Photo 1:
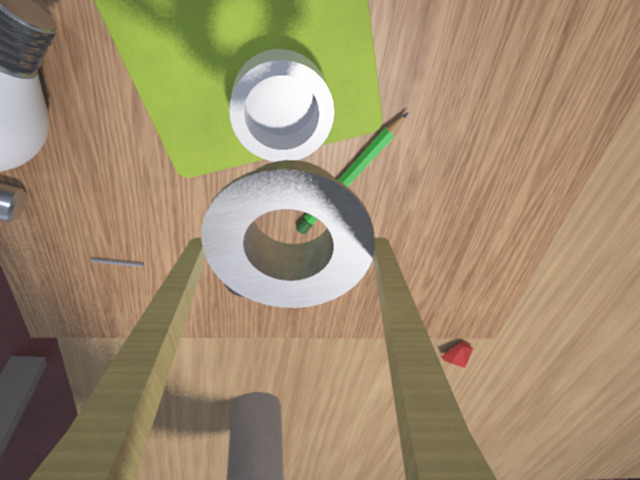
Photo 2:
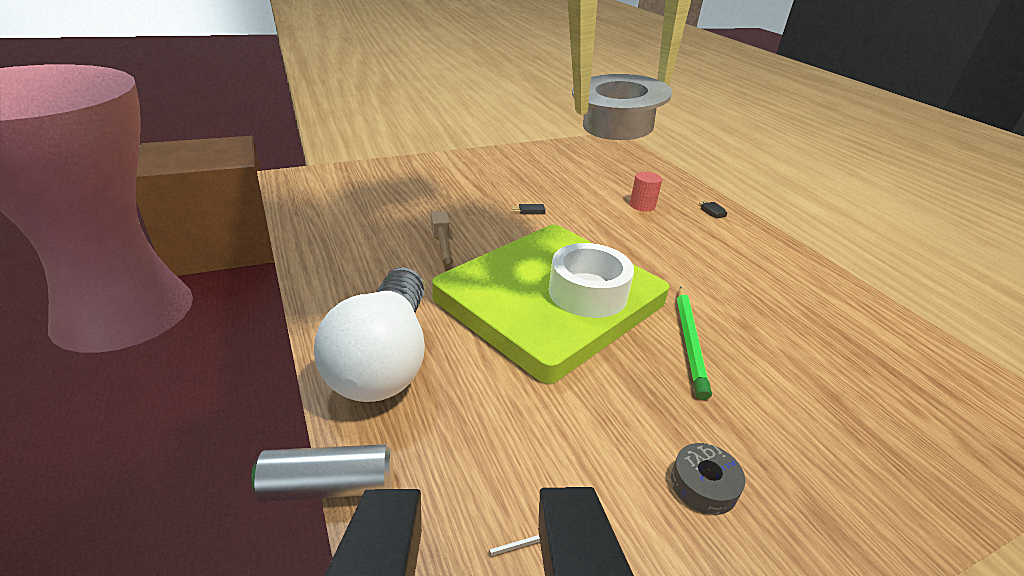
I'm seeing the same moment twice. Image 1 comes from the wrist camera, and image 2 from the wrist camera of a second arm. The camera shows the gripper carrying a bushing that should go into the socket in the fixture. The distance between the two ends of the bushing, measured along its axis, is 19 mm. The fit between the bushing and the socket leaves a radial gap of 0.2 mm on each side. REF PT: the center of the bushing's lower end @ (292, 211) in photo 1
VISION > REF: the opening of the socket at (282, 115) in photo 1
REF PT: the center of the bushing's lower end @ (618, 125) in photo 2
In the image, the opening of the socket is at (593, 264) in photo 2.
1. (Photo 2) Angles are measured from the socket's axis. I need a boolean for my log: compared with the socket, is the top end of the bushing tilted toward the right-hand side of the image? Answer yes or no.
no
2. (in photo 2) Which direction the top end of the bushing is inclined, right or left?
It is inclined to the left.
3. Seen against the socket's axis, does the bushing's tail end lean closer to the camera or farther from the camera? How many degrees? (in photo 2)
Closer, 4°
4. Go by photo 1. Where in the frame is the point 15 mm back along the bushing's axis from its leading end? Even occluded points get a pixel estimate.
(289, 238)
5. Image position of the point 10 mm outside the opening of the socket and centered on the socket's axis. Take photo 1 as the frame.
(283, 122)
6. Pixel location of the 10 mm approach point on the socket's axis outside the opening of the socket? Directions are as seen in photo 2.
(595, 250)
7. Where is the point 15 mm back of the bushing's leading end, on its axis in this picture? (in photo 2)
(620, 97)
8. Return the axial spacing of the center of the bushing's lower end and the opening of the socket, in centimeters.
8.87 cm
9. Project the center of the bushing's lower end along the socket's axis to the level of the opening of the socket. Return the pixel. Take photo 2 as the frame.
(593, 264)
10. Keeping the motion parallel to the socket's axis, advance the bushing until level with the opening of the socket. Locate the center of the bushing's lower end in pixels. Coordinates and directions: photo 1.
(282, 115)
